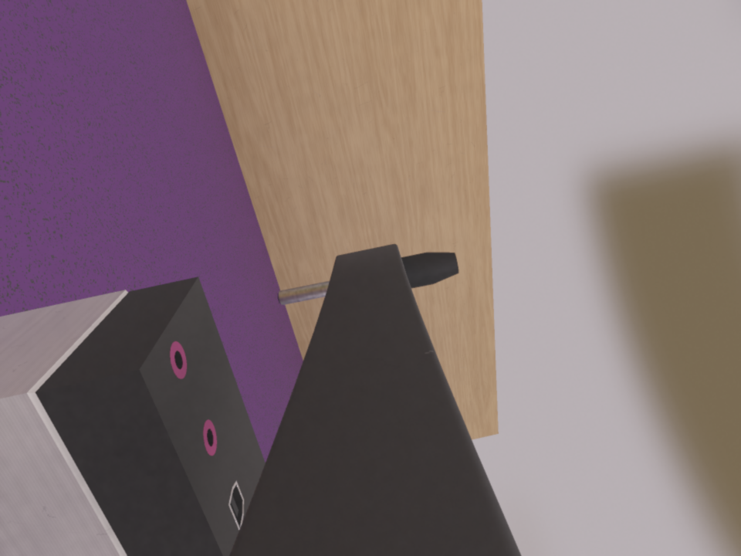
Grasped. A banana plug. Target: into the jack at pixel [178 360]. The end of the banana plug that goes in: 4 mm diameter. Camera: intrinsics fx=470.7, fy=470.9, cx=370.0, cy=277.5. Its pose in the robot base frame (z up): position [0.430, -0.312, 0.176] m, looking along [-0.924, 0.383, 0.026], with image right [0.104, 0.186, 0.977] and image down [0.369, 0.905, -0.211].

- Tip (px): (279, 298)
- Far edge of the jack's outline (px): (182, 358)
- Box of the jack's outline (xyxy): [174, 350, 182, 369]
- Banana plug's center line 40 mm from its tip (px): (425, 269)
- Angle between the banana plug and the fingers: 90°
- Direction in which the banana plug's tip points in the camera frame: [-0.98, 0.20, 0.09]
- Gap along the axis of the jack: 21 mm
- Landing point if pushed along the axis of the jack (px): (200, 315)
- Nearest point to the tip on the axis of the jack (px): (271, 339)
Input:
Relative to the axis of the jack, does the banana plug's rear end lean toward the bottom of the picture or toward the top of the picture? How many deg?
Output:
Down, 1°
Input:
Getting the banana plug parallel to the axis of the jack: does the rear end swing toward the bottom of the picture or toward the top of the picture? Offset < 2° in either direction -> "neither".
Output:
neither
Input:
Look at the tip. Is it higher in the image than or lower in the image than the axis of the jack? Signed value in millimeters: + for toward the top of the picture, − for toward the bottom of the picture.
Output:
10
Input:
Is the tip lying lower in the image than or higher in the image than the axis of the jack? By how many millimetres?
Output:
Higher, 10 mm
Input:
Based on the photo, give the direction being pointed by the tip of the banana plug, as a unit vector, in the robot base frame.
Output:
[-0.11, 0.03, -0.99]
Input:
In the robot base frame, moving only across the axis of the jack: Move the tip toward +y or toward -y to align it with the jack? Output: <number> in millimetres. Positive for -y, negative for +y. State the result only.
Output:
0
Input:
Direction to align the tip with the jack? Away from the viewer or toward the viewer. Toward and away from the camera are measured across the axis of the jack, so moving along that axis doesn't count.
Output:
Toward
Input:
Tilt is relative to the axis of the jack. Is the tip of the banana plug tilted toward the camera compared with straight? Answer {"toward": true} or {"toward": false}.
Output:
{"toward": false}
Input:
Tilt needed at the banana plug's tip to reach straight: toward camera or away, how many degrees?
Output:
Toward, 7°
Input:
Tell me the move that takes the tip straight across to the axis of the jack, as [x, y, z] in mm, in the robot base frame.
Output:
[22.4, 0.2, 0.0]
